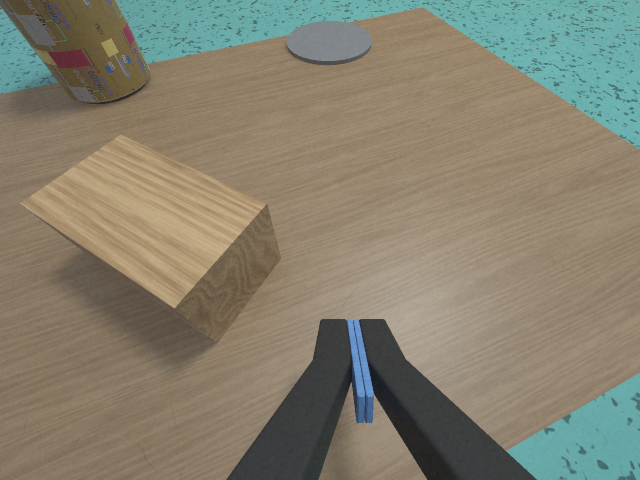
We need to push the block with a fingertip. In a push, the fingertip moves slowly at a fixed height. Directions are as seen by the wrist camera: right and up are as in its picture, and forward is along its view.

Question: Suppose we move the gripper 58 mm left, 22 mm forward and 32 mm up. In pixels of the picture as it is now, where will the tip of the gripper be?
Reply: (217, 242)

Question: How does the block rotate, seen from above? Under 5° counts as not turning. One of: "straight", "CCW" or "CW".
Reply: straight

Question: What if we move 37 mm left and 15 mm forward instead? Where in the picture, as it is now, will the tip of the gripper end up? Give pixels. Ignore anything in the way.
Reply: (261, 319)

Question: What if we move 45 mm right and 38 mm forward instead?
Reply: (433, 305)

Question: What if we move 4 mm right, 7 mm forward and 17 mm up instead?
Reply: (361, 280)

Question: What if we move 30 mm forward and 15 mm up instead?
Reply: (345, 279)
